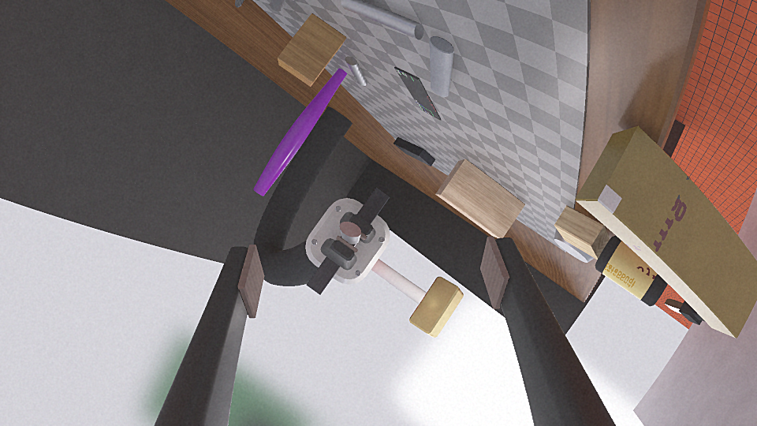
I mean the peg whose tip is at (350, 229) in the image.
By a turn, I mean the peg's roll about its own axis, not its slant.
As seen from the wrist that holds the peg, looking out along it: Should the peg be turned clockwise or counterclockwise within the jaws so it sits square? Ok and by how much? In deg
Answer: 12 degrees counterclockwise
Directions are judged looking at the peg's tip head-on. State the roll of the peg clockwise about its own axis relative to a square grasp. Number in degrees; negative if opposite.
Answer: -12
